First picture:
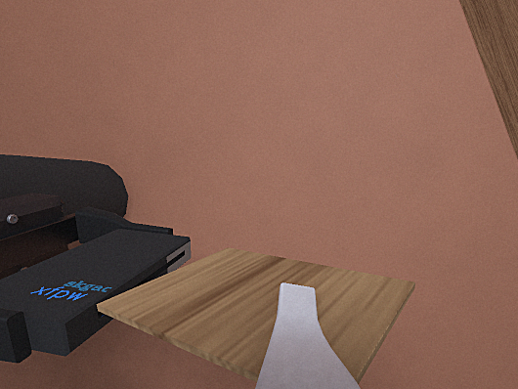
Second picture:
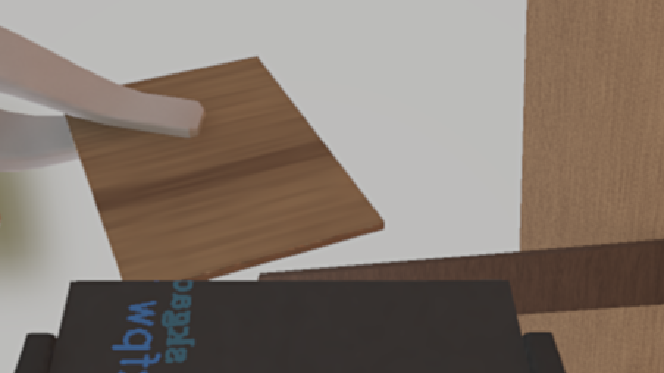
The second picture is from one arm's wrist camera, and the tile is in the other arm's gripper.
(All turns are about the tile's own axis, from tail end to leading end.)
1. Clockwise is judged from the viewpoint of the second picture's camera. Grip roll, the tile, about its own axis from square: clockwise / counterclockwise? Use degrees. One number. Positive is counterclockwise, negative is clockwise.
-3
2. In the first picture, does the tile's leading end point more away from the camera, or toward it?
away
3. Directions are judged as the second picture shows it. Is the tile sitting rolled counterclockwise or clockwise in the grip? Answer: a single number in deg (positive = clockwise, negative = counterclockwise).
3
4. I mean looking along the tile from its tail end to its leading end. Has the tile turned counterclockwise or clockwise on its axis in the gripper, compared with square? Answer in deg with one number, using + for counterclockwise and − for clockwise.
3
